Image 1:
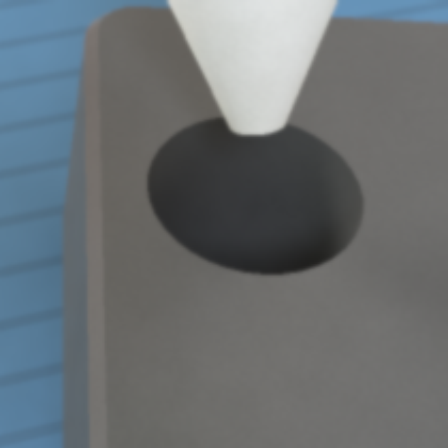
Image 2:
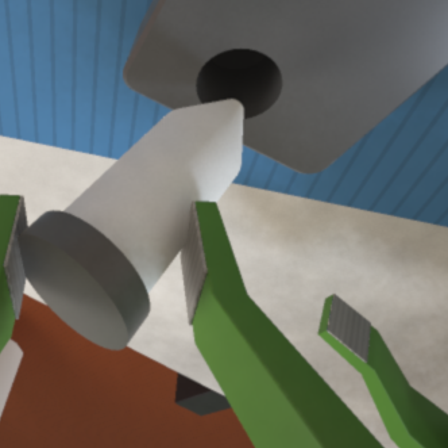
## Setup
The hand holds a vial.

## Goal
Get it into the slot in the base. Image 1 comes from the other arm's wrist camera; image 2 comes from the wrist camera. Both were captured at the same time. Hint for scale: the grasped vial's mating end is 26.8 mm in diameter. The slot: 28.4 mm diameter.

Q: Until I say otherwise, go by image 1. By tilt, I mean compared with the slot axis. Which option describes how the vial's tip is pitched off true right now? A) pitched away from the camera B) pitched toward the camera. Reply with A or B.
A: B
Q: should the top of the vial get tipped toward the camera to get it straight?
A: yes
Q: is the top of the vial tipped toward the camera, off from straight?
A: no
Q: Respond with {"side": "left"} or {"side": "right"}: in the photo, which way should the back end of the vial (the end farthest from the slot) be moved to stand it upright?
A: {"side": "right"}
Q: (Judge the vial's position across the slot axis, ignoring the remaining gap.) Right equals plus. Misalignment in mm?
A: -2.0 mm
